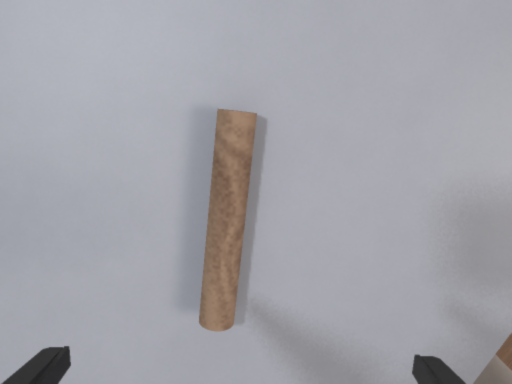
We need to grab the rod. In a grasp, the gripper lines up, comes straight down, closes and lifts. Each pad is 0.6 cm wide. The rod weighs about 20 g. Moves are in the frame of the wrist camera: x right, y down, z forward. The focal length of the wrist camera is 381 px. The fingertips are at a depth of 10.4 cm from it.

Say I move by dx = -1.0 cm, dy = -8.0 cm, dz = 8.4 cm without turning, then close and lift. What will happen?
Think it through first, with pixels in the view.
Open fingertips: (133, 118) and (322, 125)
Their height above the table: 0.7 cm
Way in: clear.
The fingers overlap it by 1.2 cm from their tips.
Width at the pads: 1.8 cm
Once gripped, the pads press on it head-on.
Weight: about 20 g
Center of mass: (226, 222), 5.1 cm horizontally from the middle of where it's gripped
The pads can hold that.
Answer: It's held firmly, and lifts cleanly.
